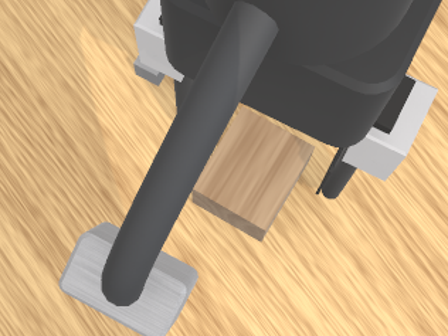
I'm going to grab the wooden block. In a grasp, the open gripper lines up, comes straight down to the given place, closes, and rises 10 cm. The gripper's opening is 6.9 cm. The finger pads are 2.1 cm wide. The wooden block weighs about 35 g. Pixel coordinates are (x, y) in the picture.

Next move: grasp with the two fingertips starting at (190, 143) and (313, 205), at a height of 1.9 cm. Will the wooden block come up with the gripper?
Yes
